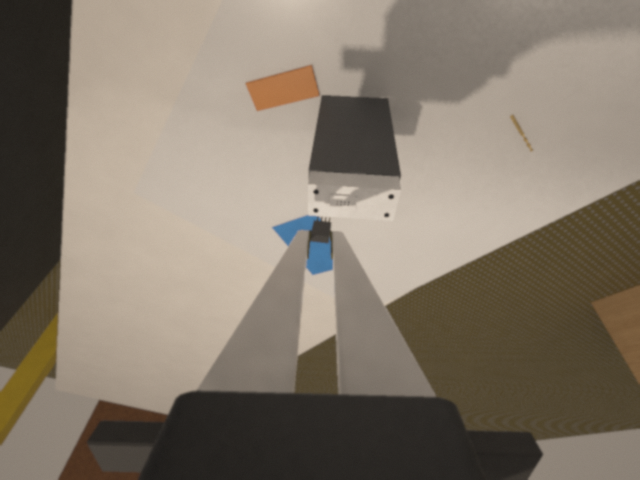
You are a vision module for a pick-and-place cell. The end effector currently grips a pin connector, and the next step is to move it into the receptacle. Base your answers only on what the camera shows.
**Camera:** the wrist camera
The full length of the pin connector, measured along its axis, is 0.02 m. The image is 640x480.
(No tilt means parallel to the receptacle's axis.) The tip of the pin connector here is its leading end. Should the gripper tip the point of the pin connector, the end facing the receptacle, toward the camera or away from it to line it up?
Toward the camera
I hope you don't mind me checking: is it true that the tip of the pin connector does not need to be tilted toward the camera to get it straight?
No
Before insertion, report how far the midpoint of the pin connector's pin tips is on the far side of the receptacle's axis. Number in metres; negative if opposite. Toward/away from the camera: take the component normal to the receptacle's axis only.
-0.0004
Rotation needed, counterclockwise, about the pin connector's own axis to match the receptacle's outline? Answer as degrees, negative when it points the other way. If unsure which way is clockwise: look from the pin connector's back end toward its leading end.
0
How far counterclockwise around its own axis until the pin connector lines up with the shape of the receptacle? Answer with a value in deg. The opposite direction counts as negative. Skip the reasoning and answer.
0
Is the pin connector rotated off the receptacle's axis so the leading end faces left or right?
right
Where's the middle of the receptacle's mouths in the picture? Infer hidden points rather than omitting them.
[342, 203]
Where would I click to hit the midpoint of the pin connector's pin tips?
[323, 218]
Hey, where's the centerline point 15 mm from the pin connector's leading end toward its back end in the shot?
[320, 234]
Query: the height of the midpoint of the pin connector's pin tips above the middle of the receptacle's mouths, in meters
0.0167 m
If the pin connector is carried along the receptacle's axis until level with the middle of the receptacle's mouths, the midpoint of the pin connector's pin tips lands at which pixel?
[325, 201]
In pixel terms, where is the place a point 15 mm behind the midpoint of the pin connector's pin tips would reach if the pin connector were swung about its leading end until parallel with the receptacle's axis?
[322, 235]
